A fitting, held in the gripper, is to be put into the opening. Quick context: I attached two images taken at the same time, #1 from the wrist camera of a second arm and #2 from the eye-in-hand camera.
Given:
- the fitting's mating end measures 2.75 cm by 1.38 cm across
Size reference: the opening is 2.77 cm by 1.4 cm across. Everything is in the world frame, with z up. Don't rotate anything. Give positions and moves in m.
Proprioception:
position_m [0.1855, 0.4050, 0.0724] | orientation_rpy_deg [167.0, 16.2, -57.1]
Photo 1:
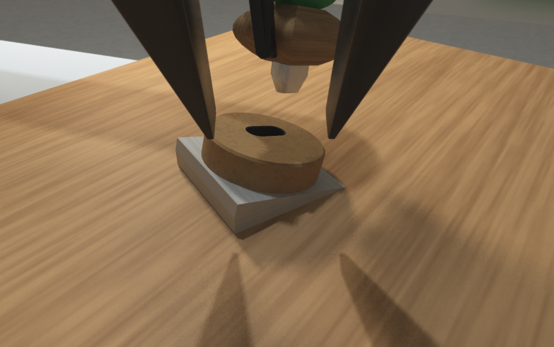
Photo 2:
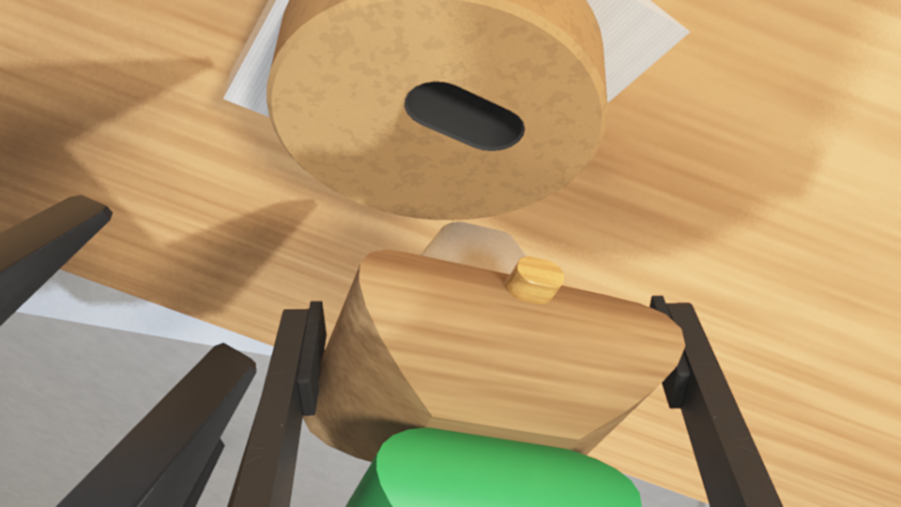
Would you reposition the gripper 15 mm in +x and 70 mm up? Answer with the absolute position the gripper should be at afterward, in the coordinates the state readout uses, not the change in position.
[0.2005, 0.4050, 0.1424]
